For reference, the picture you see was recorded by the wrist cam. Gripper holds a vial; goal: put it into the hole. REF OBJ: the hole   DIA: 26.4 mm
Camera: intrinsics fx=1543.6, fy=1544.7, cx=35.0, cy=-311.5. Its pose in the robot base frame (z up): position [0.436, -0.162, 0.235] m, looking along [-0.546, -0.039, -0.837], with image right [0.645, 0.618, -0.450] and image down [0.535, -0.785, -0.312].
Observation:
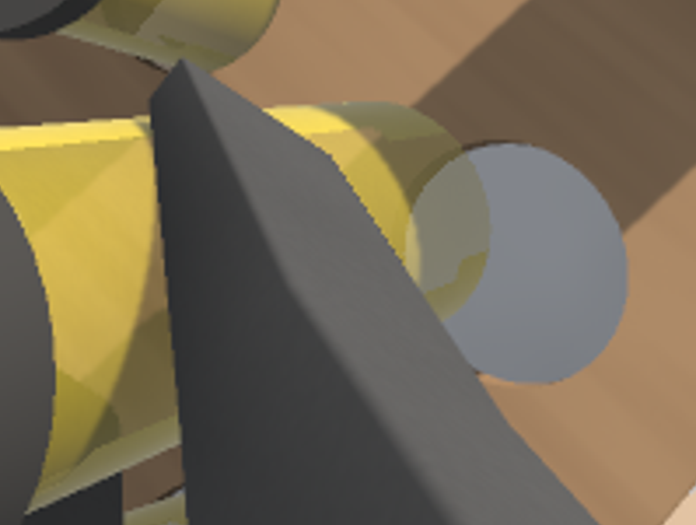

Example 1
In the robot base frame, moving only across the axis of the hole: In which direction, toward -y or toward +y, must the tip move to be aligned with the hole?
+y
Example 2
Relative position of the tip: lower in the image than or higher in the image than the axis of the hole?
Higher
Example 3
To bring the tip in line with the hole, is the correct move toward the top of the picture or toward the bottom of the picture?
Down
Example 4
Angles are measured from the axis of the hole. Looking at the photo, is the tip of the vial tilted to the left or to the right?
To the right.
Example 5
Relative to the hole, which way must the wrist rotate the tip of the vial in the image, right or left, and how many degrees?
Left, 6 degrees
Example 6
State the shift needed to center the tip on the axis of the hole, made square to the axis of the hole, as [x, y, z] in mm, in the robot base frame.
[10.5, 3.5, 0.0]
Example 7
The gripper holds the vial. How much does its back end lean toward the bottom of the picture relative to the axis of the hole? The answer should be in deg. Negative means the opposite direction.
6
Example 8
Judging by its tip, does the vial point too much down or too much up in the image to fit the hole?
up
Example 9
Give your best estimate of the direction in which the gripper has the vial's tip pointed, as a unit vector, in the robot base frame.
[0.00, 0.15, -0.99]
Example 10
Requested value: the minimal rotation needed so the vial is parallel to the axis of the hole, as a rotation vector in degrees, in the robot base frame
[-8, 0, 0]
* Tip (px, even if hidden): (382, 214)
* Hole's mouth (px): (505, 260)
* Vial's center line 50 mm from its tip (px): (172, 267)
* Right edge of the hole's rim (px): (627, 260)
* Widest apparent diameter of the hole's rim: 256 px
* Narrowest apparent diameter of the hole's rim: 228 px
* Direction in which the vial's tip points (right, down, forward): [0.53, 0.19, 0.82]
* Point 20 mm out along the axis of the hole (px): (467, 260)
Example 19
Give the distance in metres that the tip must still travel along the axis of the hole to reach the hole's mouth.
Can't tell exactly from nearly end-on: about 0.0040 to 0.0240 m. A side view would settle it.
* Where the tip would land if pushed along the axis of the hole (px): (413, 218)
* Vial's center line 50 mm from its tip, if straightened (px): (224, 198)
